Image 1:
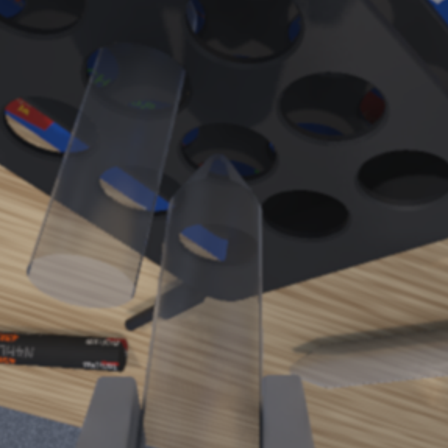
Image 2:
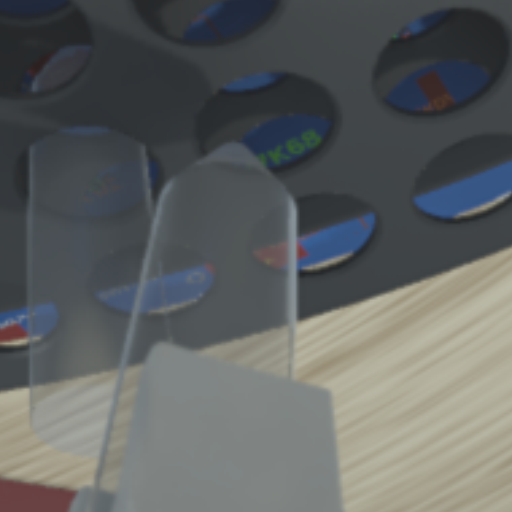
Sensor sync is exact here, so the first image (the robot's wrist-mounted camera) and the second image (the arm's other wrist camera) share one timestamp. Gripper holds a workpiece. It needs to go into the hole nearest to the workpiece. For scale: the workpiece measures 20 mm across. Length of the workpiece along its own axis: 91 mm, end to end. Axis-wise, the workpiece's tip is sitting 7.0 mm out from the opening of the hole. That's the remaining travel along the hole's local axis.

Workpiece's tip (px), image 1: [218, 162]
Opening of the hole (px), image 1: [228, 156]
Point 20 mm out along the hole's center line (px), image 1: [216, 224]
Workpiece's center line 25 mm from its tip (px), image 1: [213, 236]
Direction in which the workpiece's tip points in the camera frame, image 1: [0.00, -0.58, 0.82]
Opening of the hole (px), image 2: [266, 129]
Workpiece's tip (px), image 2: [234, 154]
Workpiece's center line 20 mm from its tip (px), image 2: [225, 224]
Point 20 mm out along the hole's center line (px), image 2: [289, 212]
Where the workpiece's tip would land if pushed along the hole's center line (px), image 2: [227, 127]
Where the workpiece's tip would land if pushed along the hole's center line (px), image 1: [222, 139]
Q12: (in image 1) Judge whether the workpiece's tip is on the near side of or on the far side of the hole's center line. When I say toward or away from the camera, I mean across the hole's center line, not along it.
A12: Near side
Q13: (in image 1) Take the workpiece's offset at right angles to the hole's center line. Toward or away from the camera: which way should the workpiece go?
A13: Away from the camera
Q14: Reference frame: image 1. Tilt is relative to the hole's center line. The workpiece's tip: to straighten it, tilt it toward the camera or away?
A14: Toward, by 15.8°.
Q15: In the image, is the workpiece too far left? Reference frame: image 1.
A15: Yes
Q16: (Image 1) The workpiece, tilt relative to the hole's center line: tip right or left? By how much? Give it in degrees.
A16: Left, 4.0°
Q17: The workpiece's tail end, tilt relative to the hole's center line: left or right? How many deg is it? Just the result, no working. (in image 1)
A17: Right, 4.0°
